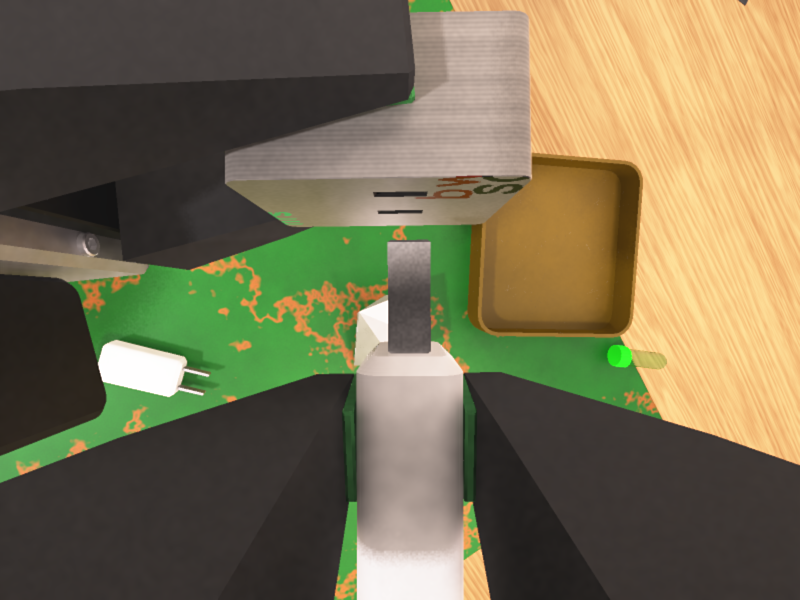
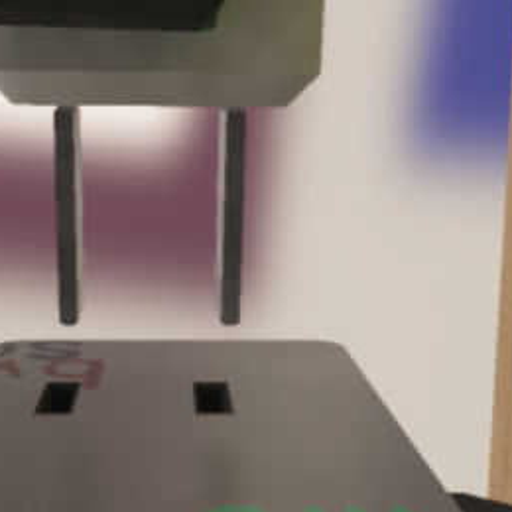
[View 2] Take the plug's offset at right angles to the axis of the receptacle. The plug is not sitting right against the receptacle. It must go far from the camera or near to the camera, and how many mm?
Near to the camera, by 1.3 mm.
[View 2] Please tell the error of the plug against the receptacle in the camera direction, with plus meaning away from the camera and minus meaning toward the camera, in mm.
+1.3 mm
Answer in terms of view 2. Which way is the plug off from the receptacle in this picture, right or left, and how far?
Right, 1.2 mm
